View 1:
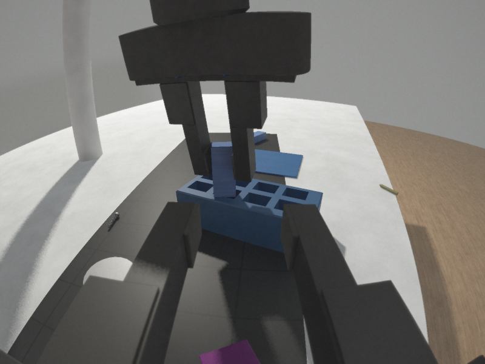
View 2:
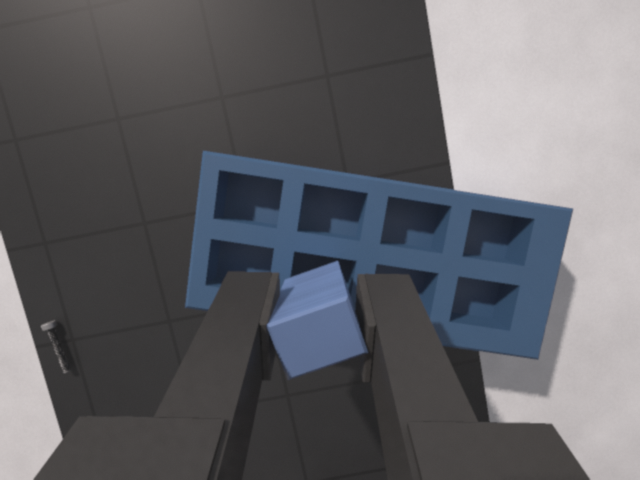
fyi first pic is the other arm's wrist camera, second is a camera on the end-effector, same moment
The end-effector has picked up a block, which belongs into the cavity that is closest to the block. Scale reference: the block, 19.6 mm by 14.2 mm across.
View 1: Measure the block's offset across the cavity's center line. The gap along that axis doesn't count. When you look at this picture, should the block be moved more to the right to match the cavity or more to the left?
right
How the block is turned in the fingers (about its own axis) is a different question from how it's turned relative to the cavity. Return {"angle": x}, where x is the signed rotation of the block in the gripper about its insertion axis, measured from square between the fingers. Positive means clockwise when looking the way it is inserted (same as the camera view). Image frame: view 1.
{"angle": -21}
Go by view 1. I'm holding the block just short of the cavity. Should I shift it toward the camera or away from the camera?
I should shift it away from the camera.
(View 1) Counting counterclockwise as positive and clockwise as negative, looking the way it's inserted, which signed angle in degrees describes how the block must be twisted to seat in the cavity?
-28°
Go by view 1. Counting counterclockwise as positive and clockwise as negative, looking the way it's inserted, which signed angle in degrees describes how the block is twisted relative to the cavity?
28°
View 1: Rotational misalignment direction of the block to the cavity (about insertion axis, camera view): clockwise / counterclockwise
counterclockwise
